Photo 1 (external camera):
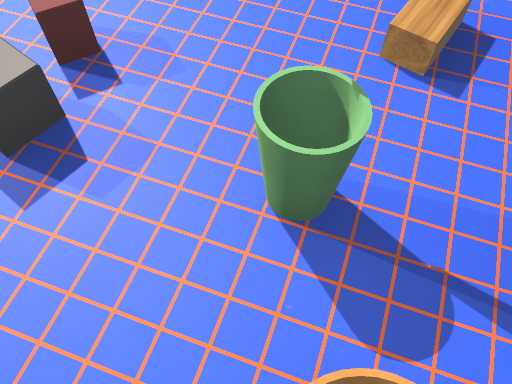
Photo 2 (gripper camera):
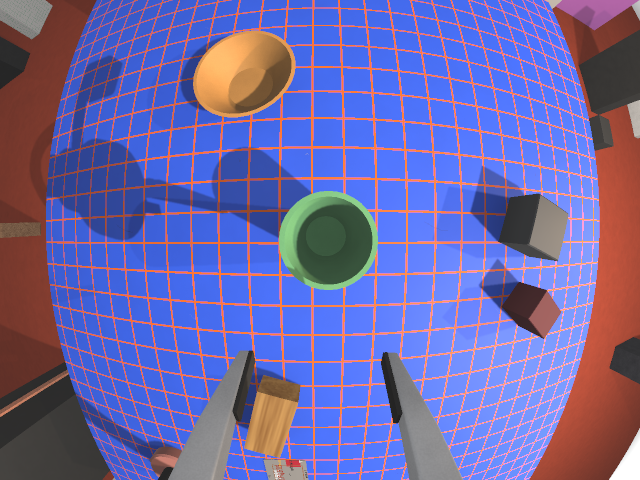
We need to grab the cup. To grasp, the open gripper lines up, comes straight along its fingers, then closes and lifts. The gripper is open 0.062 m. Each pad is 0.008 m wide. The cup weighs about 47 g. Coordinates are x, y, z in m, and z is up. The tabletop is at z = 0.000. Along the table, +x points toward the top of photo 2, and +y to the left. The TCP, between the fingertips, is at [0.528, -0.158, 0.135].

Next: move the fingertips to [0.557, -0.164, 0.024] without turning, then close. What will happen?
A finger catches its edge, and pushes it aside.

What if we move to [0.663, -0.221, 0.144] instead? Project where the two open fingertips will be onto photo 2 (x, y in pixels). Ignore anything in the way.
[387, 70] and [499, 91]

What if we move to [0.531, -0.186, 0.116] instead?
[314, 337] and [424, 334]

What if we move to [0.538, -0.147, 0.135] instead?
[232, 336] and [361, 340]

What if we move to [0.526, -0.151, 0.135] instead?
[242, 359] and [368, 363]
